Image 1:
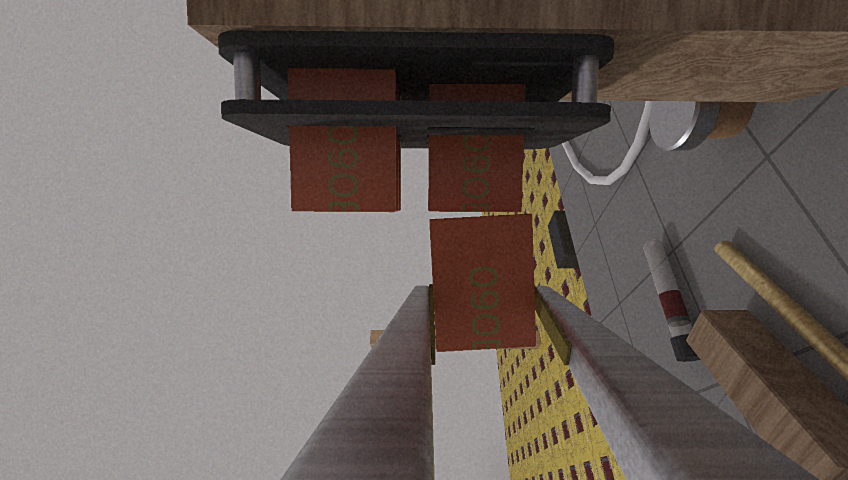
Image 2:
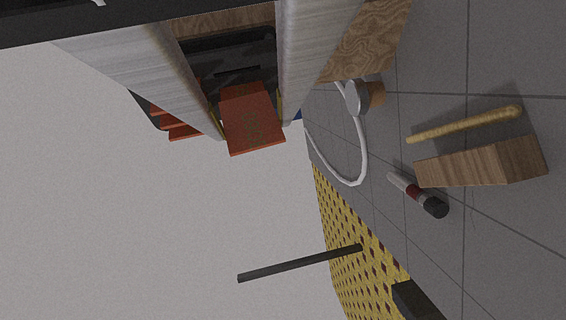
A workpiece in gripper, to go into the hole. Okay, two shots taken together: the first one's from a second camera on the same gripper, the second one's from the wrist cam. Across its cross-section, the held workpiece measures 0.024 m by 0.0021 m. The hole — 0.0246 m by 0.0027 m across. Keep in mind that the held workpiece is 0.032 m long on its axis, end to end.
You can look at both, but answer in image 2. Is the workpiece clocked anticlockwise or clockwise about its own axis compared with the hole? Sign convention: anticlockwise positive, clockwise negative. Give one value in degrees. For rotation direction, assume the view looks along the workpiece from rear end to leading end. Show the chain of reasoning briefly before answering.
Across its leading end, its midline runs from [218, 103] to [267, 91]
Matched to the hole, that would run from [218, 103] to [267, 91]
So it's rolled about 0°
Answer: 0
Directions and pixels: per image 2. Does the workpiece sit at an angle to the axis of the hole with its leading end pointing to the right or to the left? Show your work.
Leading end at [243, 97]
30 mm back along its center line: [257, 144]
If it were straight, that would be at [252, 145]
The difference has a component of 4.5 px to the right
At about 2.41 px/mm, that's 4.5 / 2.41 = 1.9 mm
Its rear end leans asin(1.9 / 30) = 4° that way, so its leading end points to the left
Answer: left
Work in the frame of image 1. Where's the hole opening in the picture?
[481, 128]
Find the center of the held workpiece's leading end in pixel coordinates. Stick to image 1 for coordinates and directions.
[480, 216]
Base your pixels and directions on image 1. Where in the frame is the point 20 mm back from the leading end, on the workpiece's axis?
[483, 299]
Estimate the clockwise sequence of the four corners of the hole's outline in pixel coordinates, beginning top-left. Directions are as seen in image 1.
[428, 127], [537, 128], [533, 130], [428, 129]
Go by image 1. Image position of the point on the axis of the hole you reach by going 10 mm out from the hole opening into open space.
[481, 172]
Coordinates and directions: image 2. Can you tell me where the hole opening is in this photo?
[237, 71]
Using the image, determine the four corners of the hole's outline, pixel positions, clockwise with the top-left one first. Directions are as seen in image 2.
[213, 74], [260, 65], [261, 69], [215, 78]
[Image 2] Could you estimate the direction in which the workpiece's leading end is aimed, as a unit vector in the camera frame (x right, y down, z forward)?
[-0.29, -0.79, 0.54]
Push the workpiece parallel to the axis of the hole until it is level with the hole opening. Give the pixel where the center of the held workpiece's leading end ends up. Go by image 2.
[237, 71]
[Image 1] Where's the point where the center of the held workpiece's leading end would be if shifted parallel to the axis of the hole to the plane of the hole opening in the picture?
[481, 128]
